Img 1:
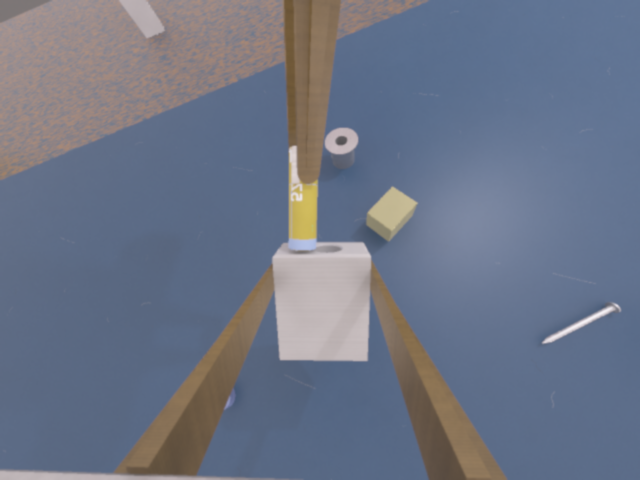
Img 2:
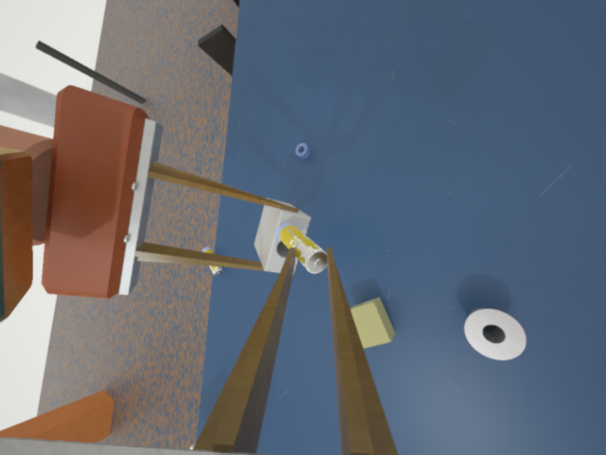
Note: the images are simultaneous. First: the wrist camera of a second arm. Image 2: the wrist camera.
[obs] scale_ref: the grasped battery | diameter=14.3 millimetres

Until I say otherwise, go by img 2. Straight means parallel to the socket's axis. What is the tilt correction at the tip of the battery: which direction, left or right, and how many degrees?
Right, 6°
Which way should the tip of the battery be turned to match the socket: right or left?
Right
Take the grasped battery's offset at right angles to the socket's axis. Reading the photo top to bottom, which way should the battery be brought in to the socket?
Toward the bottom
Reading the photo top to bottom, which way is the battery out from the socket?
Toward the top
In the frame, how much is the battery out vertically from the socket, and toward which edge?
13.9 mm, toward the top edge
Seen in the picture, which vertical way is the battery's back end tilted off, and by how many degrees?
Down, 4°
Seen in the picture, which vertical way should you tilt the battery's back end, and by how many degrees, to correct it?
Up, 4°
